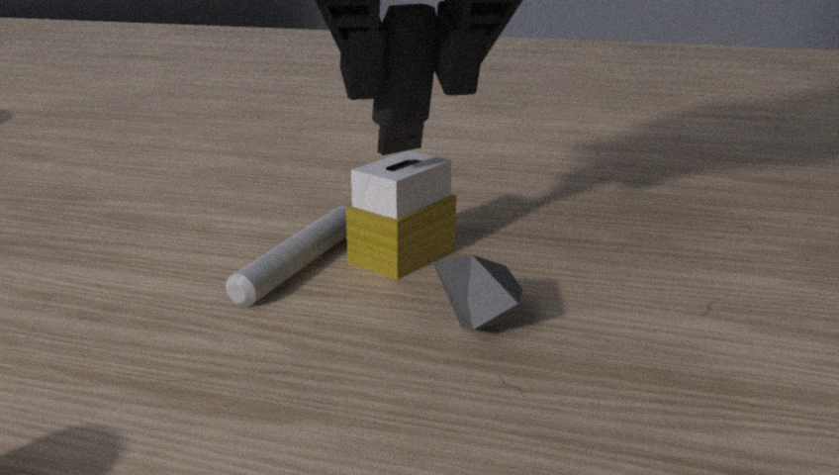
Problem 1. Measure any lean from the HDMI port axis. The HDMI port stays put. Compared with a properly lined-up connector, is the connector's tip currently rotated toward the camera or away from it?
The tip is rotated 7° away from the camera.
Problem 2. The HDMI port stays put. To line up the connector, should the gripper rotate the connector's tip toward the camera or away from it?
Rotate the tip 7° toward the camera.
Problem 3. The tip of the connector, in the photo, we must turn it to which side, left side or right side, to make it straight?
right
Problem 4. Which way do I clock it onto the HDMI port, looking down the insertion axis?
Counterclockwise
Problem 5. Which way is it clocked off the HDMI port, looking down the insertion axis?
Clockwise
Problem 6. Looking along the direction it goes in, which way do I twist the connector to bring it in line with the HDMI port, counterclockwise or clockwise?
Twist it 14° counterclockwise.
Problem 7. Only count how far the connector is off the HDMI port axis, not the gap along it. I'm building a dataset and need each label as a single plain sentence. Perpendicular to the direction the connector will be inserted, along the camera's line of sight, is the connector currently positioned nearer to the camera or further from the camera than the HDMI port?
It is positioned nearer to the camera.
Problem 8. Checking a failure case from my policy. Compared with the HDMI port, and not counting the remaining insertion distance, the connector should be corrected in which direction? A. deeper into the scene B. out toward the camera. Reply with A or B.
A
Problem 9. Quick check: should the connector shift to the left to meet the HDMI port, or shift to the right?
It should shift to the right.
